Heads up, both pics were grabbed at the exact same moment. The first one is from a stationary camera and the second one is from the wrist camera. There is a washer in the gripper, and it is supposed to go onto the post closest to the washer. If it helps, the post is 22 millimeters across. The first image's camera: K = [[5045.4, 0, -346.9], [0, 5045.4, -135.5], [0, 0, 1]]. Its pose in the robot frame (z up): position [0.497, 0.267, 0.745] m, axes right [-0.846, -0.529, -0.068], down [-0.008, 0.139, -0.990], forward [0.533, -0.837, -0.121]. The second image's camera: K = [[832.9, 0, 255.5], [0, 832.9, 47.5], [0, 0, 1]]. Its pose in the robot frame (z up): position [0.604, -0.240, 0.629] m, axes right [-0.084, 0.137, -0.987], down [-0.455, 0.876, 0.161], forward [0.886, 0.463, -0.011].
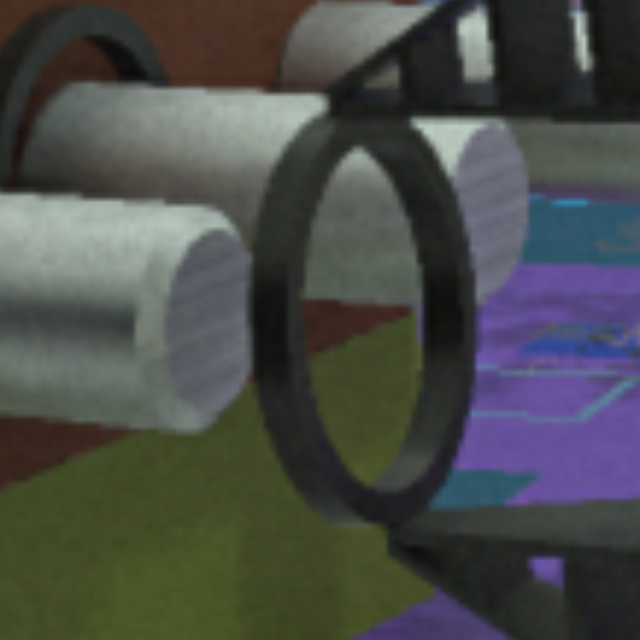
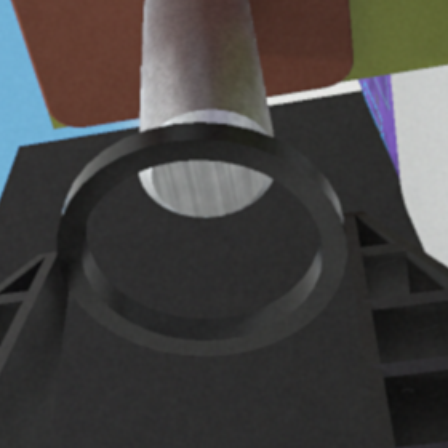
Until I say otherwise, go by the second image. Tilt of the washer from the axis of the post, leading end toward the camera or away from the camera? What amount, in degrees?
2° away
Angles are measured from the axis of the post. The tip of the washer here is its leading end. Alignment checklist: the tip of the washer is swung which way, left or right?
right
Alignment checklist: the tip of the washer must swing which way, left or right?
left
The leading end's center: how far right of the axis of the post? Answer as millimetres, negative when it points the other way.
-1.4
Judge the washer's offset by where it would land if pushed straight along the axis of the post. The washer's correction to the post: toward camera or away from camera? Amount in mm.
Away from camera, 0.8 mm.
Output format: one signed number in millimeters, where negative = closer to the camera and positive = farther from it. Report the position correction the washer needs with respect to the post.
0.8
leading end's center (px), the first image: [345, 316]
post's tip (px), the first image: [213, 321]
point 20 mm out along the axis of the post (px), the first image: [396, 336]
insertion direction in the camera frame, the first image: [-0.80, -0.02, 0.60]
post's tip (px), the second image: [209, 174]
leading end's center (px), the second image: [203, 235]
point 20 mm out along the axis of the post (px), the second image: [216, 270]
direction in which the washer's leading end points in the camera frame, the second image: [-0.01, -0.50, 0.87]
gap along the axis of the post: 14.1 mm
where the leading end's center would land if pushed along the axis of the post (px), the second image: [199, 170]
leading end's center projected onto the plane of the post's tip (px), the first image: [217, 306]
